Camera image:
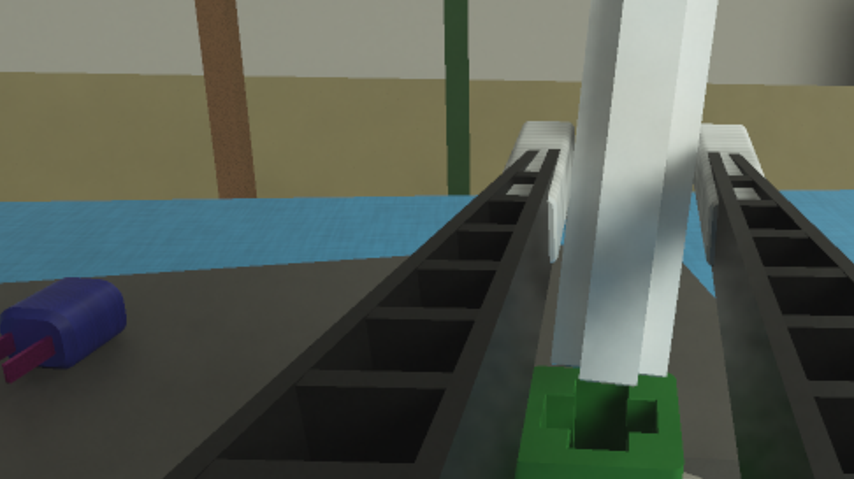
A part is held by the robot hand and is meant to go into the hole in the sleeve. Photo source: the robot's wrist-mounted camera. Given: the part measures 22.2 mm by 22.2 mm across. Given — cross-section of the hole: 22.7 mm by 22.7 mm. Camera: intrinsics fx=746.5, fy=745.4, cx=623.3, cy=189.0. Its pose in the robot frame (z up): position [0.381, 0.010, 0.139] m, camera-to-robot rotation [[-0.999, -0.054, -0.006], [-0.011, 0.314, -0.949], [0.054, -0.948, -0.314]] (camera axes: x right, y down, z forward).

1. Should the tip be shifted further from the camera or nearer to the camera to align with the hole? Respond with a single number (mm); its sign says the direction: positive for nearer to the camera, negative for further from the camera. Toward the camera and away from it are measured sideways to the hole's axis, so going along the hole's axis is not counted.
0.3
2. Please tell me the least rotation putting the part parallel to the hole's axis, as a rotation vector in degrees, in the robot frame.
[-9, 4, 0]
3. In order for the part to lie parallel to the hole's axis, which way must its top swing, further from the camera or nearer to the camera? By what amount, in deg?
9° nearer
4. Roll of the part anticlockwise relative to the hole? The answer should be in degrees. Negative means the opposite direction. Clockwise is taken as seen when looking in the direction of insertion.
0
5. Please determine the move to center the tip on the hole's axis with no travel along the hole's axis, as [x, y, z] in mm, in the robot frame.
[1.2, 0.4, 0.0]
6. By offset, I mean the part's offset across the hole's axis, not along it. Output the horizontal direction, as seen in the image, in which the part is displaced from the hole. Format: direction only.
right
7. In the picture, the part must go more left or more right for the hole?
More left
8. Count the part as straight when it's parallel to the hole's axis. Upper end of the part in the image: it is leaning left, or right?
right
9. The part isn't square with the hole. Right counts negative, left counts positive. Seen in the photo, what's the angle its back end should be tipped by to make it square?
4°
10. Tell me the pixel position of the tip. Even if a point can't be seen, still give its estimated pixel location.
(608, 361)
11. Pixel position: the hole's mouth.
(600, 412)
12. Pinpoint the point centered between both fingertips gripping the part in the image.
(633, 150)
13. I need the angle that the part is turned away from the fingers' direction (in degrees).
105
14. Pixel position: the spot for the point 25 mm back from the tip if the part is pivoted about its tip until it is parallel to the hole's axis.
(615, 244)
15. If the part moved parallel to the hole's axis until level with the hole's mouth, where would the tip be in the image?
(606, 411)
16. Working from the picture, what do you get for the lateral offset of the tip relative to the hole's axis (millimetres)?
1.3
